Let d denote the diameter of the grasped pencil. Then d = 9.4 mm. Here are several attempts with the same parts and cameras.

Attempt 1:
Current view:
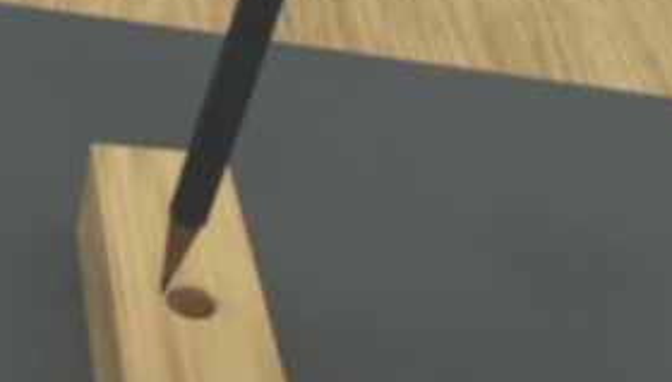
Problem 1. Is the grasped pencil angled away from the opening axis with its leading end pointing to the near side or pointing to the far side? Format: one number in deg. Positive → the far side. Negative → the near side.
-2.6

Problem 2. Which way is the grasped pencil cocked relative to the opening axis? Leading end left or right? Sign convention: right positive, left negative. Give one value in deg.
-5.7
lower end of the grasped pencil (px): [161, 293]

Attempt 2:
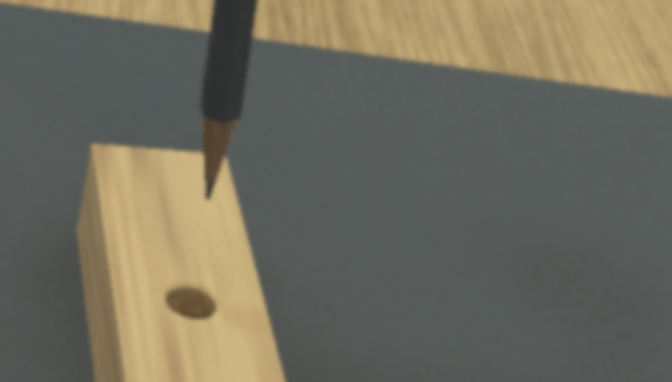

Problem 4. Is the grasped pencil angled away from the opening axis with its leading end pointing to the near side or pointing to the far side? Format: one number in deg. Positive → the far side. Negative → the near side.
-2.0

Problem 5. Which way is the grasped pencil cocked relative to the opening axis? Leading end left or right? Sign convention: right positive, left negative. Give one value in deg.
3.5

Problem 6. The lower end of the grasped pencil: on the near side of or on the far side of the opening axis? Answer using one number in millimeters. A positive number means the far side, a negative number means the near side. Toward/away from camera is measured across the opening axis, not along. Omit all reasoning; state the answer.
-2.0
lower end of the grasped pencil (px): [207, 199]

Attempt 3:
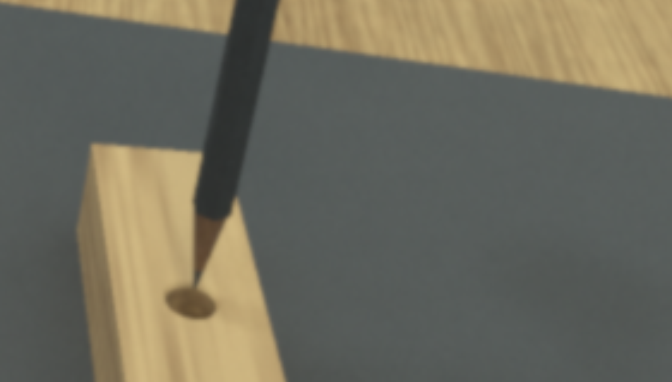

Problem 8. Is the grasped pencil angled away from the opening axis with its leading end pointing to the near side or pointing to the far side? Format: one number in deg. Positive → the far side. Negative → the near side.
0.0

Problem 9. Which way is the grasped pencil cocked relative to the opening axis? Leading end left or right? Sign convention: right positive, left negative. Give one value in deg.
0.0

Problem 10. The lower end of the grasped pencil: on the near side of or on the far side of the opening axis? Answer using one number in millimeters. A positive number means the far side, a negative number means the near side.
0.0
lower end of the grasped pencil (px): [194, 286]

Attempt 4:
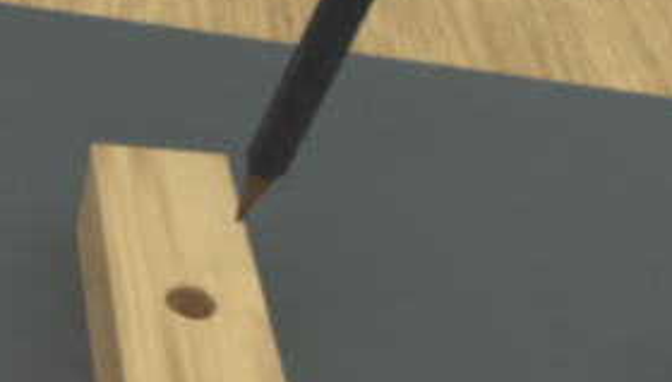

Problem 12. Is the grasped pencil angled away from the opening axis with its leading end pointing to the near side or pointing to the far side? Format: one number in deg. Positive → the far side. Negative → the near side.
17.7

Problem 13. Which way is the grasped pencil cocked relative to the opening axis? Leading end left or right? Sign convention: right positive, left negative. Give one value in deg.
-7.9

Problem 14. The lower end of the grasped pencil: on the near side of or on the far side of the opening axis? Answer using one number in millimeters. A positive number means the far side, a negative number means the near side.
2.8
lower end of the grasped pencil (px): [237, 221]

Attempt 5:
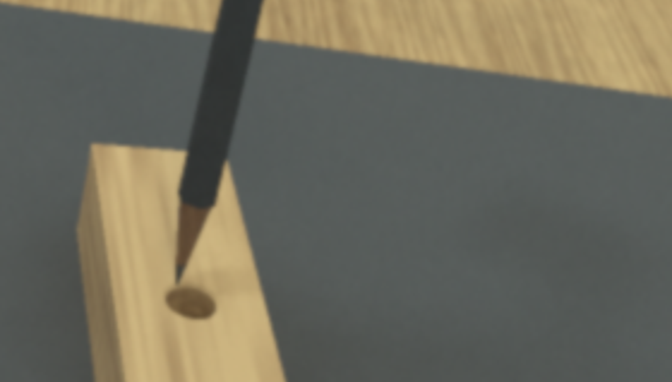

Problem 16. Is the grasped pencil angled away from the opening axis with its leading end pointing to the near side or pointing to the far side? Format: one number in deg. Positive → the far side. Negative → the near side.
-9.0

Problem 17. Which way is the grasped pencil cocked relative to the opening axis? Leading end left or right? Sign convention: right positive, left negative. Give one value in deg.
-0.9

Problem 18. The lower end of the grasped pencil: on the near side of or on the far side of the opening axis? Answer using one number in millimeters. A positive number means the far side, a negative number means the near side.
4.3
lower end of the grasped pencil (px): [176, 283]

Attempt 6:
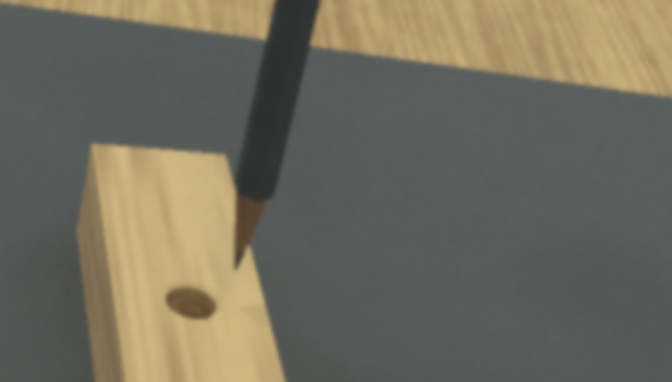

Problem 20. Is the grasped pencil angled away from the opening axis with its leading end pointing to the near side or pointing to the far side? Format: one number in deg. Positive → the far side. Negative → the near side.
0.0

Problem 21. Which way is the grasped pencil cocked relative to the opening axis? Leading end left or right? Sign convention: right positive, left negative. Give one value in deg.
0.0
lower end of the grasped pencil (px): [235, 268]

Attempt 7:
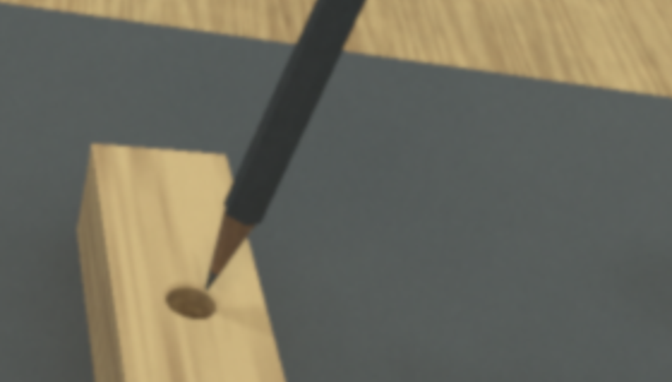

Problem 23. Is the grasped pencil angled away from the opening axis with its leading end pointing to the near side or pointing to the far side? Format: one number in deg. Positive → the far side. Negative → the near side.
-3.2

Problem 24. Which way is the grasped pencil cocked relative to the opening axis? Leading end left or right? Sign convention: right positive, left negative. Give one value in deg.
-10.2

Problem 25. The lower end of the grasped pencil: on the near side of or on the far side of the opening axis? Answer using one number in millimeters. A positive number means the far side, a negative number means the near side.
-1.7
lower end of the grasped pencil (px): [206, 288]

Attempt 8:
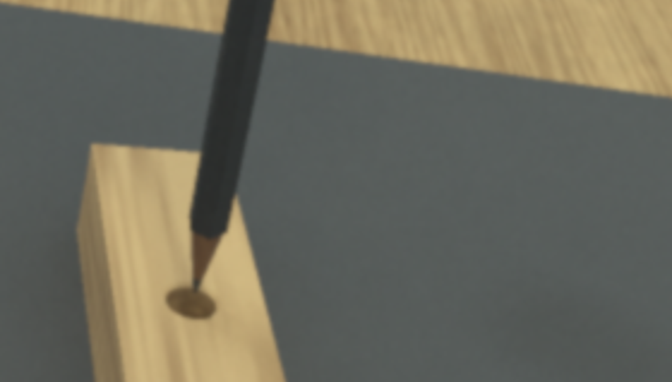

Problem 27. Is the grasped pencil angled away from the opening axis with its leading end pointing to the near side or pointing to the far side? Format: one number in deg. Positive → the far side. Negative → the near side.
9.6

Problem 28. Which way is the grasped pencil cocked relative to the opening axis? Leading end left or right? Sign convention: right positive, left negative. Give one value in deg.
0.9

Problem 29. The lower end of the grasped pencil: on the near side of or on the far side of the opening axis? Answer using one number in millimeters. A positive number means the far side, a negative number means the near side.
-0.1
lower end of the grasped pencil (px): [194, 292]
